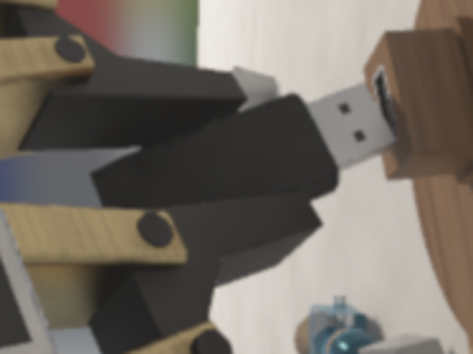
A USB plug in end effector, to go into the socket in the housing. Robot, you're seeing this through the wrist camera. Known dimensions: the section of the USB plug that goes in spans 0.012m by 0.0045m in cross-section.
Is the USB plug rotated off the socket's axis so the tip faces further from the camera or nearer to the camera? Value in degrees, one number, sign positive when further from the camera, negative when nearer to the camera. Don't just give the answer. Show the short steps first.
If it were straight, the USB plug would be seen about 71° from end-on
It's seen about 65° from end-on
Its tail end leans 71 - 65 = 6° nearer to the camera, so its tip points further from the camera
=> 6
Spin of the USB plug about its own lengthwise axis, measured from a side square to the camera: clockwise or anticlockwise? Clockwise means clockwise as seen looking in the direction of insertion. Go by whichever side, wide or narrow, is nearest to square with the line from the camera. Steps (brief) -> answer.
Across its tip, its midline runs from [361, 86] to [394, 146]
Square to the camera, that would run from [364, 83] to [390, 149]
So it's rolled about 16° anticlockwise
=> Anticlockwise
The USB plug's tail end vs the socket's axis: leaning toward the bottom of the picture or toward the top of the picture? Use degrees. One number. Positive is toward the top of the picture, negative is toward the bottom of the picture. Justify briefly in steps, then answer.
Tip at [377, 116]
30 mm back along its center line: [215, 180]
If it were straight, that would be at [201, 131]
The difference has a component of 49.6 px toward the bottom of the picture
At about 6.26 px/mm, that's 49.6 / 6.26 = 7.9 mm
Its tail end leans asin(7.9 / 30) = 15° that way, so its tip points toward the top of the picture
=> -15
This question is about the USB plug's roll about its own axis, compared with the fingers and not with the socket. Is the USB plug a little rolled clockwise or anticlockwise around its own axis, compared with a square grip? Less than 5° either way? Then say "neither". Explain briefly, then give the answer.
Across its tip, its midline runs from [361, 86] to [394, 146]
Square in the fingers, that would run from [360, 88] to [395, 144]
So it's rolled about 8° clockwise
=> Clockwise
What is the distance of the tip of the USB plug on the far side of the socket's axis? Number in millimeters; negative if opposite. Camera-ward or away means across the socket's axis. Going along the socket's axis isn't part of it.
-0.6
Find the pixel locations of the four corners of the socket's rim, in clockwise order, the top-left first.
[382, 68], [397, 136], [388, 146], [374, 80]
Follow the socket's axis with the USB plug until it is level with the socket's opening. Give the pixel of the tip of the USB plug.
[387, 115]
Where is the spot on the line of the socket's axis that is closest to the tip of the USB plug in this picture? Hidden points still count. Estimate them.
[375, 108]
